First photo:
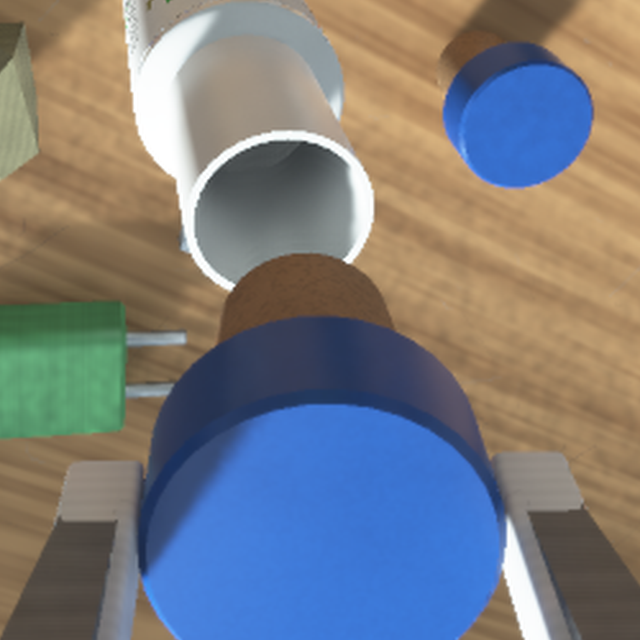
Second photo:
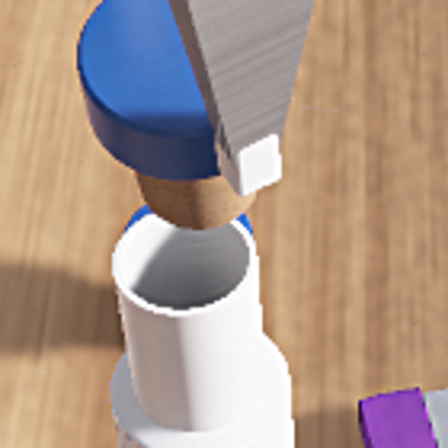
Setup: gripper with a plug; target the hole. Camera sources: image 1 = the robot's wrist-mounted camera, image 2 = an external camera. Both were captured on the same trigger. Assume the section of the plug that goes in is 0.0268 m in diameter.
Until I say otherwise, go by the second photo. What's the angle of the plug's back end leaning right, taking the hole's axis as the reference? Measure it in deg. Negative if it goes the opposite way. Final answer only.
-1

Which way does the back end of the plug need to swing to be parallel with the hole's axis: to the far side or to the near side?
Far side

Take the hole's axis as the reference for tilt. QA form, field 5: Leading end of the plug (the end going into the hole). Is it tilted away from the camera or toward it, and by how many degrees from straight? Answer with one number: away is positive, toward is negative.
10°

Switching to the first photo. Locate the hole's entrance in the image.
(280, 217)

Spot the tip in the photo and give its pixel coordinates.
(304, 329)

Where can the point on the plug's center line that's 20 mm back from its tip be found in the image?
(311, 420)

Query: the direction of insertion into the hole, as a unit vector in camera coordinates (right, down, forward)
[-0.17, -0.37, 0.91]

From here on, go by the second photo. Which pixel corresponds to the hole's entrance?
(184, 259)

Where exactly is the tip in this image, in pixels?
(199, 179)

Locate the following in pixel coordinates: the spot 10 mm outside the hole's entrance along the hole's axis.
(180, 227)

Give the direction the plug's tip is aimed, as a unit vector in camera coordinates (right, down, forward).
[0.03, 0.47, 0.88]

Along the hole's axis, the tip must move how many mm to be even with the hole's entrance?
21.8 mm

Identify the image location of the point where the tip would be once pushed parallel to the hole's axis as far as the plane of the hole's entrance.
(207, 251)

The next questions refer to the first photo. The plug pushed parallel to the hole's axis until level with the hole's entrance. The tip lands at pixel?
(277, 245)

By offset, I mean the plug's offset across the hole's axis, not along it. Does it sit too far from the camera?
Yes.
